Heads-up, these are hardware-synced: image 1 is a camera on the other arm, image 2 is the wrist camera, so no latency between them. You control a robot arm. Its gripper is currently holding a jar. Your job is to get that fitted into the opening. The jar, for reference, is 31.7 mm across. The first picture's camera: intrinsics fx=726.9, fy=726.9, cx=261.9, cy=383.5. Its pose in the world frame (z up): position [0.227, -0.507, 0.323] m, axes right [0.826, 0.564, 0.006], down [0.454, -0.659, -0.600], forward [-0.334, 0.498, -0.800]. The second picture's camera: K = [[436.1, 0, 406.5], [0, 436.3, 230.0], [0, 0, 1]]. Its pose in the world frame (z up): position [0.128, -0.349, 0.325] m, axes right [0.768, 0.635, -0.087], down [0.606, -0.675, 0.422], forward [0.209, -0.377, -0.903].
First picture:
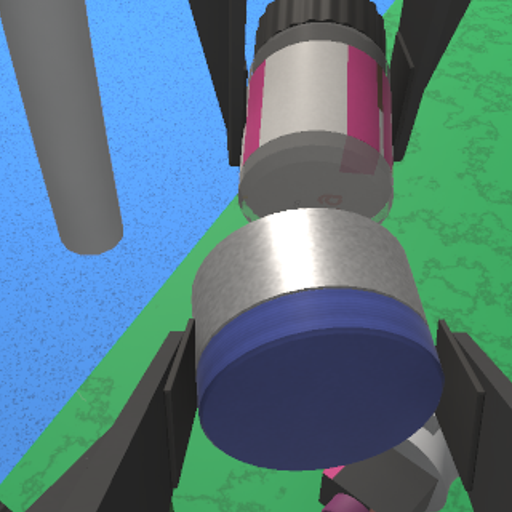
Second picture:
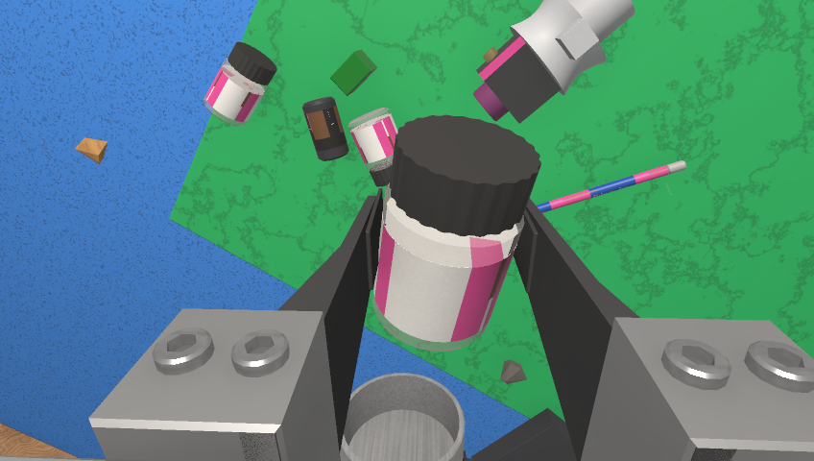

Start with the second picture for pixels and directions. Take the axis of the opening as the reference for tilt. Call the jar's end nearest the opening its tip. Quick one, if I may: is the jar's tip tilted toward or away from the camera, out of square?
Away
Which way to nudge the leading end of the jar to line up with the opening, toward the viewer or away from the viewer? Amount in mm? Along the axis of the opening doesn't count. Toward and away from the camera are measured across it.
toward, 9.1 mm
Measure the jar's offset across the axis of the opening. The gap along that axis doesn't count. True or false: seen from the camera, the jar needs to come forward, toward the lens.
True
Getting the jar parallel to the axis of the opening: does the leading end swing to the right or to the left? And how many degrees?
right, 8°
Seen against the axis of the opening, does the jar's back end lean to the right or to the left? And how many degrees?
right, 8°
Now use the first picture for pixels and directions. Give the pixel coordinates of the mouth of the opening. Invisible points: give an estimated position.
x=300, y=292
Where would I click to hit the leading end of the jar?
x=314, y=208
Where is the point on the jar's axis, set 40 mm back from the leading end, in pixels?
x=319, y=67
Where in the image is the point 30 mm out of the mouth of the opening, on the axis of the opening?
x=279, y=177
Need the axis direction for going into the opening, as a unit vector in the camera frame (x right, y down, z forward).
[0.10, 0.80, -0.59]
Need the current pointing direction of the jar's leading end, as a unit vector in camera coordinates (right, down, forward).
[-0.06, 0.90, -0.42]
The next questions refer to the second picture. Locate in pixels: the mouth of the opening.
x=401, y=418
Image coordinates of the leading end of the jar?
x=430, y=307
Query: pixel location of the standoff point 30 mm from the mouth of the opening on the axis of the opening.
x=398, y=334
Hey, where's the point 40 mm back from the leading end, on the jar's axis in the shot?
x=459, y=182
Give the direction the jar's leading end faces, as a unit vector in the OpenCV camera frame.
[-0.13, 0.79, 0.60]
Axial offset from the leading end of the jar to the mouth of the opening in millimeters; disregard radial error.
31.7 mm
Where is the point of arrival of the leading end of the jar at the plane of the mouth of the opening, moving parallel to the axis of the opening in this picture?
x=429, y=393
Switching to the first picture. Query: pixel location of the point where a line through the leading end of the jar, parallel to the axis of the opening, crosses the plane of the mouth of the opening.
x=340, y=326
